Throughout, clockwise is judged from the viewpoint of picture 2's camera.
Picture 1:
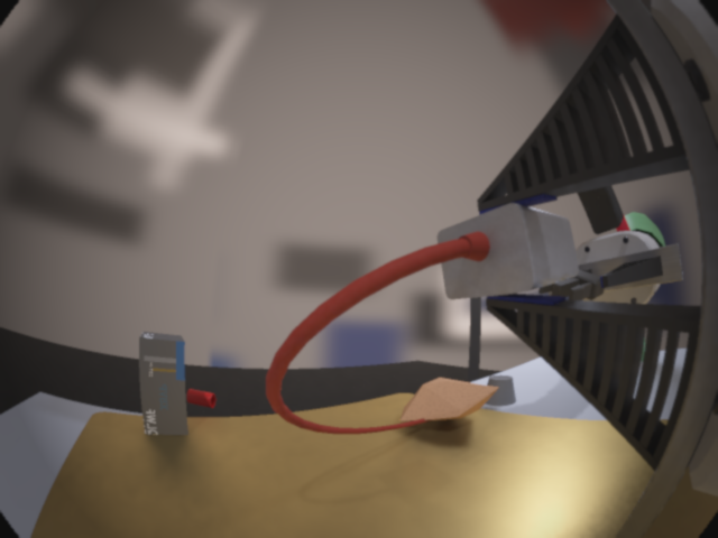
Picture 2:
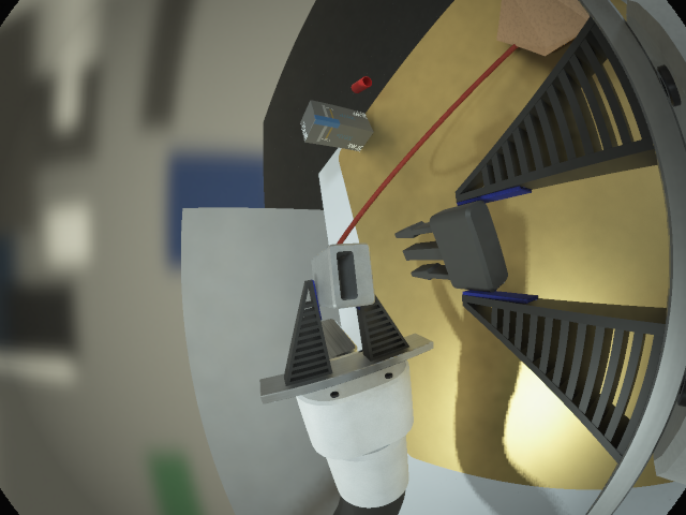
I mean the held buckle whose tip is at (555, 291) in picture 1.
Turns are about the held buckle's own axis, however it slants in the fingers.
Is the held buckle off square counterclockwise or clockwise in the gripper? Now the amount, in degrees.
counterclockwise, 22 degrees
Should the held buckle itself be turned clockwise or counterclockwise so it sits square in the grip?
clockwise
